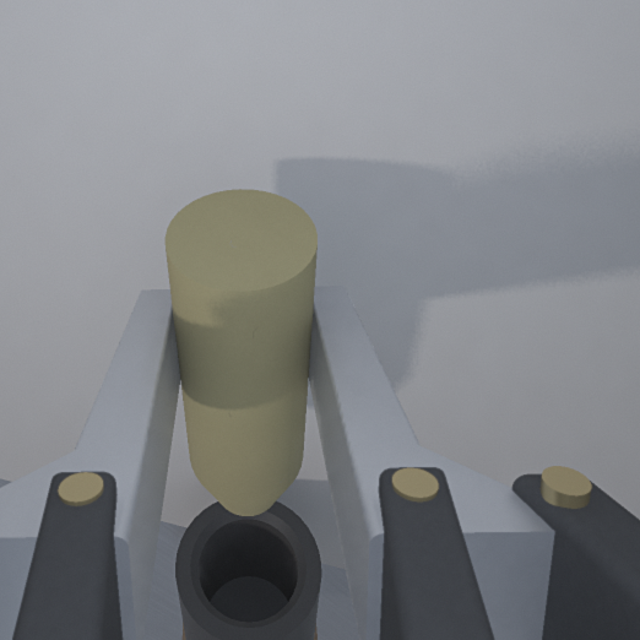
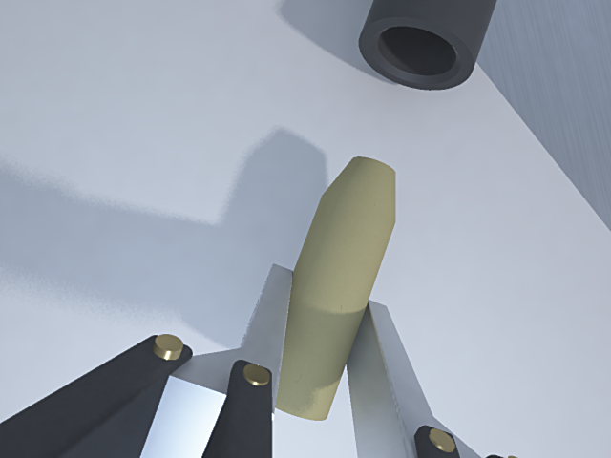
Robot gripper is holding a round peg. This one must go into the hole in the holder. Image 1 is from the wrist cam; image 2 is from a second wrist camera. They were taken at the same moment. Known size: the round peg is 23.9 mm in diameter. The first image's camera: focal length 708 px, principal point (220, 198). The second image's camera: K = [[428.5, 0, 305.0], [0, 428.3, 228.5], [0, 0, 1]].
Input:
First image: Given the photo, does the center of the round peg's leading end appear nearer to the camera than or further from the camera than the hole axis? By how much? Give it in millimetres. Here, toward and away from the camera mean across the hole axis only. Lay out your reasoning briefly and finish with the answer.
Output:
The first image: tip at (247, 485), hole at (248, 564)
The second image: tip at (373, 166), hole at (413, 57)
Let g be the gap along the axis, d the offset away from the first image's camera, and s the offset to the right in the first image
s ≈ 0.1 mm
In the first image it looks 15.6 mm out along the axis: 0.41 g + 0.91 d = 15.6
In the second image it looks 32.8 mm out along the axis: 0.85 g + 0.52 d - 0.1 s = 32.8
Solving: g = 38.8 mm, d = -0.3 mm
Answer: Nearer, 0.3 mm
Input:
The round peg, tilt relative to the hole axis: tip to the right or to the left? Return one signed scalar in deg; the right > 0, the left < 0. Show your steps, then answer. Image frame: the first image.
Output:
Tip at (247, 485)
50 mm back along its center line: (243, 337)
If it were straight, that would be at (243, 337)
The difference has a component of 0.4 px to the left
At about 5.61 px/mm, that's 0.4 / 5.61 = 0.1 mm
Its tail end leans asin(0.1 / 50) = 0° that way
Answer: 0
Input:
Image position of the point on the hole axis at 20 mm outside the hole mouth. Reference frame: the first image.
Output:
(247, 526)
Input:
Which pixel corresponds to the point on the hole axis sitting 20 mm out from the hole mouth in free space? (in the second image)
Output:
(393, 113)
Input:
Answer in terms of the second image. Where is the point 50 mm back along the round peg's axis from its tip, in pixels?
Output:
(317, 320)
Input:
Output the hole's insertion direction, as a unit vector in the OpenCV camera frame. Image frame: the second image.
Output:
[0.35, -0.93, 0.12]
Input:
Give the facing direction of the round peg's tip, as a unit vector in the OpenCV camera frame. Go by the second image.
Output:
[0.35, -0.93, 0.12]
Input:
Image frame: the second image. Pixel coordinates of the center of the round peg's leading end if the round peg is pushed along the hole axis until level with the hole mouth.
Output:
(413, 57)
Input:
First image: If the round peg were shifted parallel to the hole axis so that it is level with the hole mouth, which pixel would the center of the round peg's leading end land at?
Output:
(248, 564)
